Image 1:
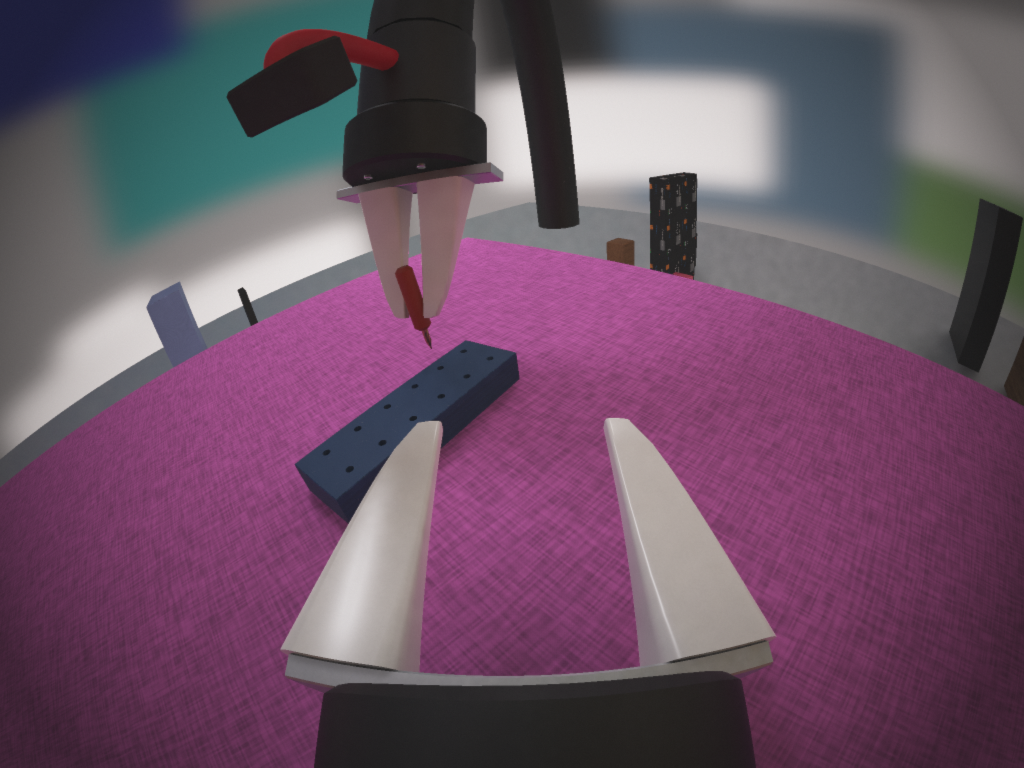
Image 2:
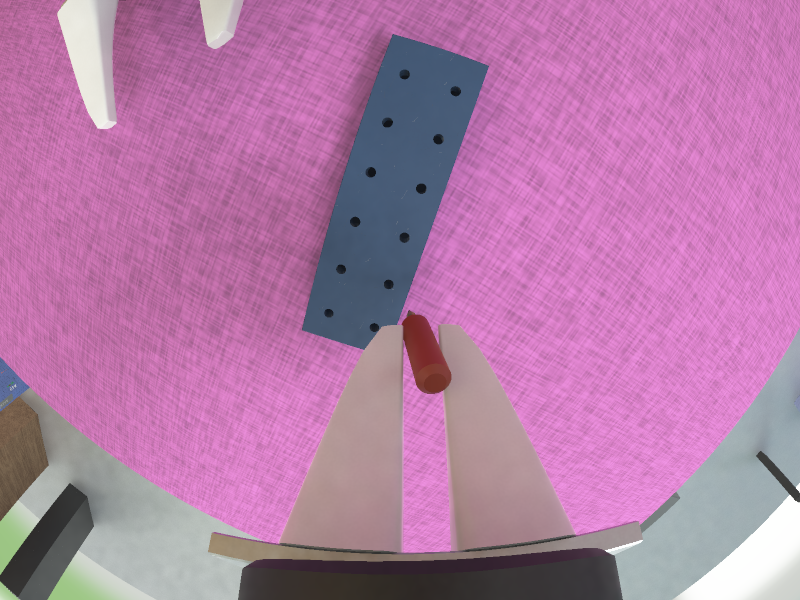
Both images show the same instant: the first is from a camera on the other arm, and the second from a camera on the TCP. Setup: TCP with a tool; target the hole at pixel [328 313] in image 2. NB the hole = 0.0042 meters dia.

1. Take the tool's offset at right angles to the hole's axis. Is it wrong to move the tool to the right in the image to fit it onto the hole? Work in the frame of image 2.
Yes
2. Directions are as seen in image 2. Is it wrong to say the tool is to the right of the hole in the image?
No
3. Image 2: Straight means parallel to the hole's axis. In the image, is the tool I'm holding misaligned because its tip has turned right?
No
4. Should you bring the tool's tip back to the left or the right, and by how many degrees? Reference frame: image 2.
The right, 8°
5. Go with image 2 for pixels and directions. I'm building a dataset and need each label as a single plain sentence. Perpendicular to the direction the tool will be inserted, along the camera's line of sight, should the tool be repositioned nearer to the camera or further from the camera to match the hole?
It should be repositioned further from the camera.
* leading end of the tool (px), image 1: [431, 348]
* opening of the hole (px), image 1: [490, 358]
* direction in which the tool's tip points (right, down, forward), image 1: [0.25, 0.83, 0.49]
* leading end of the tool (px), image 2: [409, 310]
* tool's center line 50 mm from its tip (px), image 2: [433, 378]
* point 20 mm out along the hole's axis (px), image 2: [318, 332]
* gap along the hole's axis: 8 mm
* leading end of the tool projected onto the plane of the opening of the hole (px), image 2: [409, 304]
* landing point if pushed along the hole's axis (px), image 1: [434, 359]
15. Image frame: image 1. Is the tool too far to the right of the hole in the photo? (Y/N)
N
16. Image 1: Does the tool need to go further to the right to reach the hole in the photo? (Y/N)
Y
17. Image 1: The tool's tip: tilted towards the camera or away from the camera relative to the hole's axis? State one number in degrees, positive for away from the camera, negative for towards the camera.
-5
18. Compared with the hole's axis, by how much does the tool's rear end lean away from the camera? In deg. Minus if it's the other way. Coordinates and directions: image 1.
5
